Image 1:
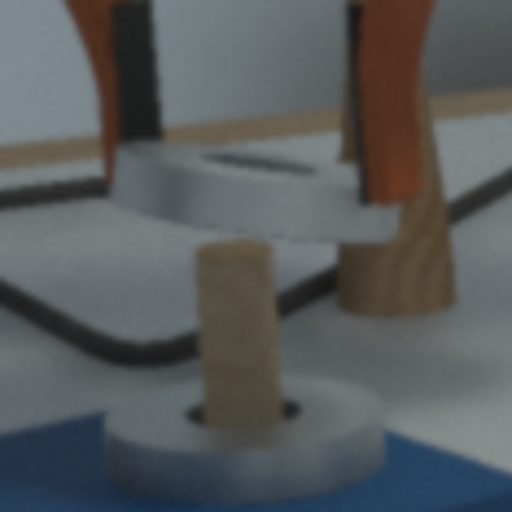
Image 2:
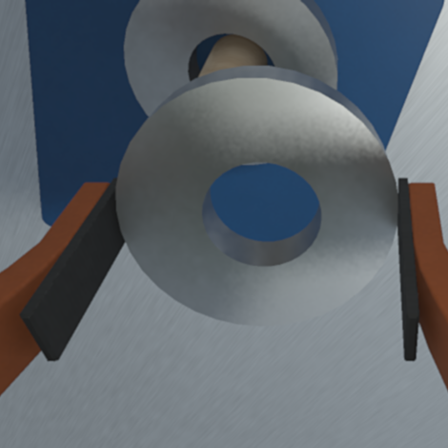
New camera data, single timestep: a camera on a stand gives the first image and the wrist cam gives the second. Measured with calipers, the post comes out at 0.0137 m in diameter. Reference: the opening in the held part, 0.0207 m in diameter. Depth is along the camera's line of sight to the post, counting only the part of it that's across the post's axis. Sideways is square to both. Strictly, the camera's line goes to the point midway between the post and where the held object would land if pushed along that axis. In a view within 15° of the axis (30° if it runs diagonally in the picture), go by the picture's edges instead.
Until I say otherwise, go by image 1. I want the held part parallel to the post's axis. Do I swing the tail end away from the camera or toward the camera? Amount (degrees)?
Toward, 6 degrees
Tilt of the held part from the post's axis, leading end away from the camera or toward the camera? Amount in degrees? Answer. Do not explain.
Toward, 6 degrees
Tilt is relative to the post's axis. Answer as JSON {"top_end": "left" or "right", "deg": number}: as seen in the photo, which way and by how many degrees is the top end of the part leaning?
{"top_end": "right", "deg": 11}
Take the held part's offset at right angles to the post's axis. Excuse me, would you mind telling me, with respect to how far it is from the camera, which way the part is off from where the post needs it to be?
Too near the camera
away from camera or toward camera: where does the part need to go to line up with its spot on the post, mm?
away from camera, 12.7 mm
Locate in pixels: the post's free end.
(233, 248)
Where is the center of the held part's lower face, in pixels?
(253, 218)
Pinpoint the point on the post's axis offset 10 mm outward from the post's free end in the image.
(229, 191)
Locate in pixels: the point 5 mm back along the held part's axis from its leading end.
(256, 189)
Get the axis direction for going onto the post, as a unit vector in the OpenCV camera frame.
[0.07, 0.99, 0.12]
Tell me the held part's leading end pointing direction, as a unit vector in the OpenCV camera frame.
[-0.12, 0.99, 0.03]
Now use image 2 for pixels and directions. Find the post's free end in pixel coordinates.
(208, 141)
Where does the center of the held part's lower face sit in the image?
(265, 195)
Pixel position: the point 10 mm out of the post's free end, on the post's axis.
(197, 170)
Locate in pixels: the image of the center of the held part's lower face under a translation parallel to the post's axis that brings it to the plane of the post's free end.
(270, 172)
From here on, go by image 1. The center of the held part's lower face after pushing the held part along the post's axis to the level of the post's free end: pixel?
(255, 263)
